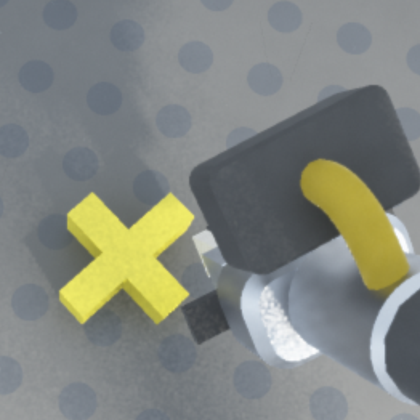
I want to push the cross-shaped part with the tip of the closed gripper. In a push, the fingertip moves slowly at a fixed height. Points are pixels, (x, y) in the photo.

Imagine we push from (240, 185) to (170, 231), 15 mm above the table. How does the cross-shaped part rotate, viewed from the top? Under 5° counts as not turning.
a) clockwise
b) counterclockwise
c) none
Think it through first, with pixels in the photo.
In the photo, it goes mostly left.
The center of mass is at (125, 259).
The push's line passes through the center of mass.
Pushing left, through the center of mass, slides it with almost no turn.
Answer: c
